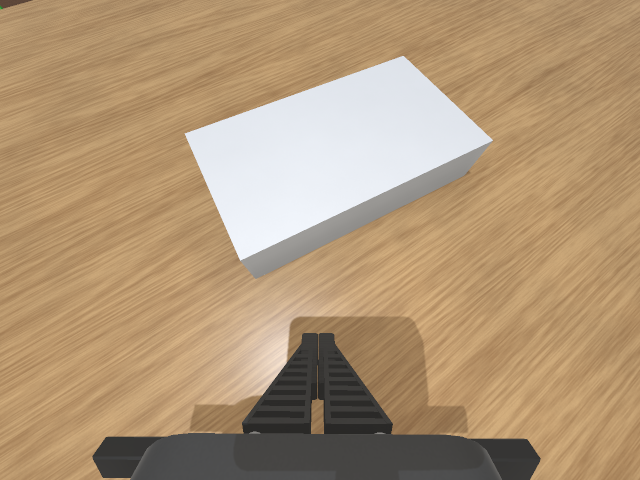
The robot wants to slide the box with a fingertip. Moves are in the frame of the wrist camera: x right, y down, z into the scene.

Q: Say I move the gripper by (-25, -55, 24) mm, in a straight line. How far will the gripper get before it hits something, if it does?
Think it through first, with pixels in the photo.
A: Path of the gripper's tip: (318, 340) to (273, 226)
Height above the table: 16 mm to 16 mm
After 43 mm, a finger hits the box at (273, 254).
Answer: About 43 mm
